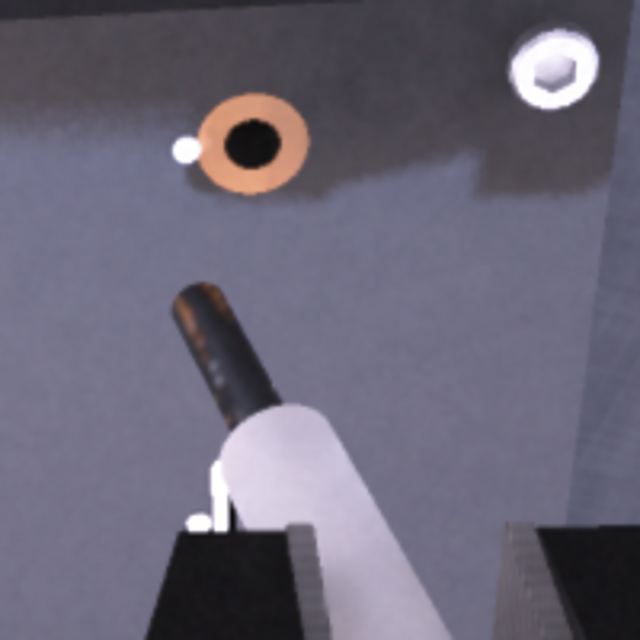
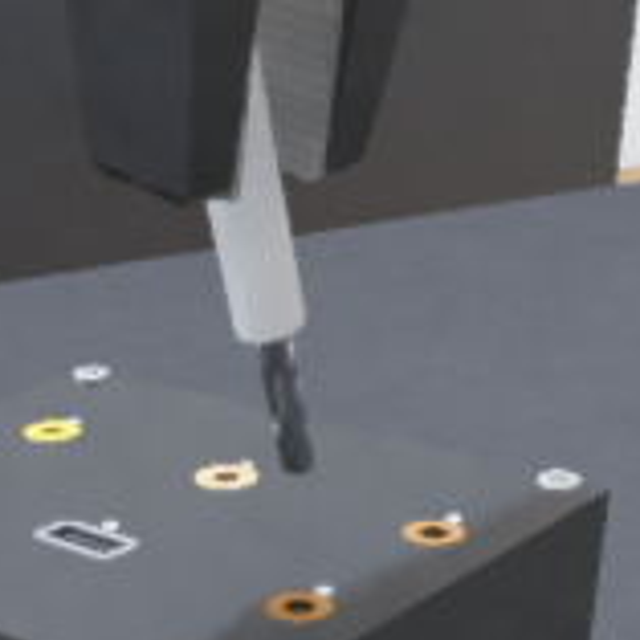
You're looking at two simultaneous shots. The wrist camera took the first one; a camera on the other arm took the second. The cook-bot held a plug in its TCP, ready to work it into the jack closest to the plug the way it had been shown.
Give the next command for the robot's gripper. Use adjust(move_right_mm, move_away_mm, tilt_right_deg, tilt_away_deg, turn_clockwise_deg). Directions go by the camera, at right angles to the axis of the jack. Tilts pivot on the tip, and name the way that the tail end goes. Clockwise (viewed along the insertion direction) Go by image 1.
adjust(5.1, -3.6, -15, -2, 0)
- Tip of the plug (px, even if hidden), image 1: [195, 301]
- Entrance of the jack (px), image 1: [252, 144]
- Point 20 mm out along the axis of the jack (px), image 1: [268, 293]
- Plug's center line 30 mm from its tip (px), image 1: [339, 573]
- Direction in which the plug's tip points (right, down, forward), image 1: [-0.25, -0.66, 0.71]
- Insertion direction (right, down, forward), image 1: [0.01, -0.68, 0.74]
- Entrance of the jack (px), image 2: [299, 606]
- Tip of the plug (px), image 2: [299, 469]
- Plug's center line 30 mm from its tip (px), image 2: [248, 213]
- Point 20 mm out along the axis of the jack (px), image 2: [298, 443]
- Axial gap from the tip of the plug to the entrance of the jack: 14.9 mm
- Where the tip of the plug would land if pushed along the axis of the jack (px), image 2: [299, 586]
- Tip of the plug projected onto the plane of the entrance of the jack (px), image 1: [189, 191]

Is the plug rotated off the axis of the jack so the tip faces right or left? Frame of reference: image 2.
Right
